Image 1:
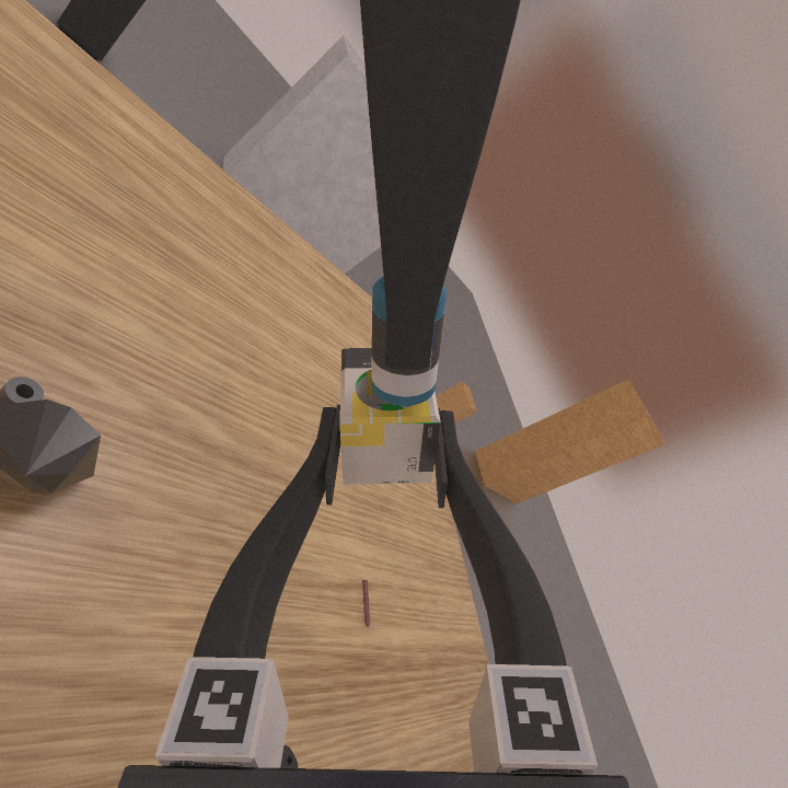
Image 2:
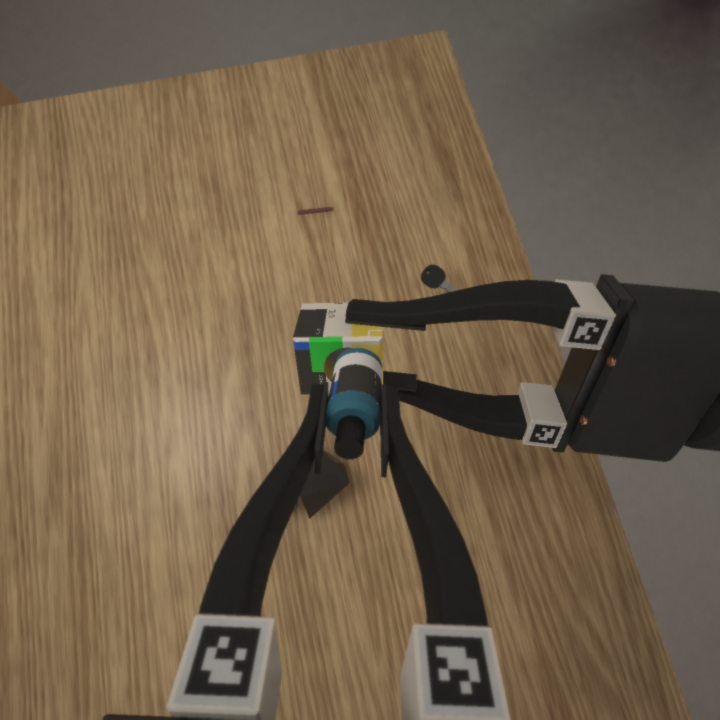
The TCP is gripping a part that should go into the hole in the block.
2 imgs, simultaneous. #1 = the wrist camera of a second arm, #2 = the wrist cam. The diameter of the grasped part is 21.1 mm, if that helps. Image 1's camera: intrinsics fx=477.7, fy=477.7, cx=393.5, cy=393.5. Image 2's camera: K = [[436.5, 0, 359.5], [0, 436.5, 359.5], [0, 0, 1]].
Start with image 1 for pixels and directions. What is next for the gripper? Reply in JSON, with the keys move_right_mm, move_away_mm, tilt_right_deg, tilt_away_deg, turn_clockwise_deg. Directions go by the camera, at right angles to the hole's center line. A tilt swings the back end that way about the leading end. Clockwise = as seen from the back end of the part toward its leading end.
{"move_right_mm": -5.0, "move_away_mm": 4.6, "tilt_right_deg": 0, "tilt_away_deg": -3, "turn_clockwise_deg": 0}
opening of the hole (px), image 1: [388, 387]
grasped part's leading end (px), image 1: [403, 389]
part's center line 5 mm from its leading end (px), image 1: [403, 377]
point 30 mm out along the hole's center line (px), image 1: [391, 313]
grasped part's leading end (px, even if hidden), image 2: [359, 364]
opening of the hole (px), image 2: [348, 368]
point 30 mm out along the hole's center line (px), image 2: [345, 412]
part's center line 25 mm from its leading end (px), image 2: [354, 401]
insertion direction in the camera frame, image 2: [0.02, -0.58, 0.81]
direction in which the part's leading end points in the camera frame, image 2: [0.07, -0.58, 0.81]
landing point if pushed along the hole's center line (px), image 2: [359, 360]
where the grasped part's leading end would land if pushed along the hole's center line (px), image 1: [402, 397]
